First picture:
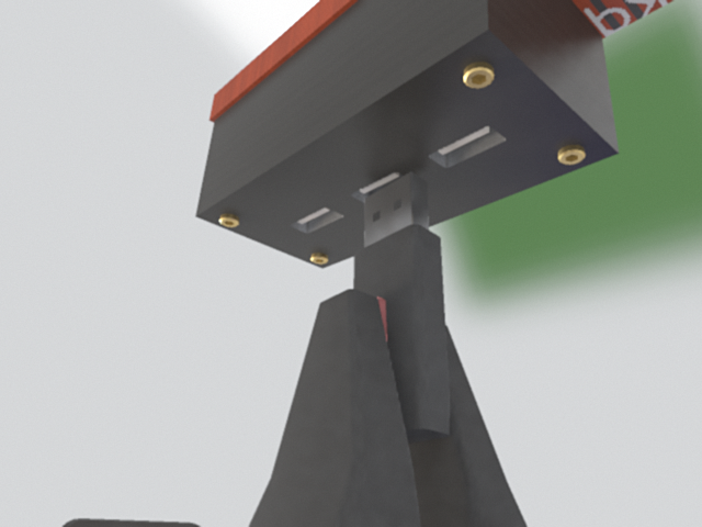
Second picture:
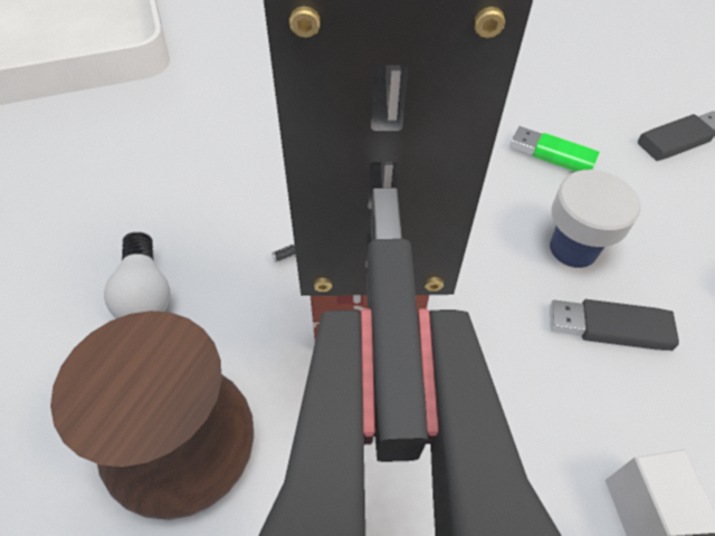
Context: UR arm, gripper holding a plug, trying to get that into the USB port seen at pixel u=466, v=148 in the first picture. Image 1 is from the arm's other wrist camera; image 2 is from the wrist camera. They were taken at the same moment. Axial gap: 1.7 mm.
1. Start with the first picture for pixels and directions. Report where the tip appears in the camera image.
(395, 189)
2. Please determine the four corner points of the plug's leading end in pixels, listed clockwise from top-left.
(364, 198), (411, 170), (427, 181), (380, 207)
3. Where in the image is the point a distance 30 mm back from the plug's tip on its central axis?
(397, 341)
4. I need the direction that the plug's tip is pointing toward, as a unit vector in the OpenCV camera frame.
[0.02, -0.88, 0.48]
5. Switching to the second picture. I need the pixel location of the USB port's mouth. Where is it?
(378, 251)
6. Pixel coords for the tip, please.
(383, 207)
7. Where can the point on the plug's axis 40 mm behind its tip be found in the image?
(398, 415)
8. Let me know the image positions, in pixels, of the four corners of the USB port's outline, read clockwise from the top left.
(367, 232), (392, 232), (389, 268), (365, 268)
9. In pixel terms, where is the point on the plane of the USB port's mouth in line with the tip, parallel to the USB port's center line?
(382, 200)
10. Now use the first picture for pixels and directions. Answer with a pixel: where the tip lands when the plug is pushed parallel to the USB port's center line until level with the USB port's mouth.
(395, 181)
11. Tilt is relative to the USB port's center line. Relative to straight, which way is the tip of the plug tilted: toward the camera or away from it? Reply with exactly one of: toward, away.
away
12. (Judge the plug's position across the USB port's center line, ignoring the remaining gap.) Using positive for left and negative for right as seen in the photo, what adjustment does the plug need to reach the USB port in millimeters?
-12 mm
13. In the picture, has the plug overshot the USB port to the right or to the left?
It has overshot to the left.
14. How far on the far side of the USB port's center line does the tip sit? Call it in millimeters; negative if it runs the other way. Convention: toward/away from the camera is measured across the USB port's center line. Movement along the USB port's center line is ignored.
10
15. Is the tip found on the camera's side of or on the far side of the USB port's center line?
far side
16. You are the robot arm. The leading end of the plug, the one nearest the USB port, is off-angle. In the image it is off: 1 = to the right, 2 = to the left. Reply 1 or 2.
2
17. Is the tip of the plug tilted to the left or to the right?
The tip is tilted to the left.
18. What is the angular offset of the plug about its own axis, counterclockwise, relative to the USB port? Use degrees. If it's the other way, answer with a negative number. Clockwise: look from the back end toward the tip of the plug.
0.0
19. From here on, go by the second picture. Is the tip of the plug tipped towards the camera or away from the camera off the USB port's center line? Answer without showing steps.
towards
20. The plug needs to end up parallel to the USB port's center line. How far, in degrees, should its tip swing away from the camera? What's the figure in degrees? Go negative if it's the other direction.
5.1
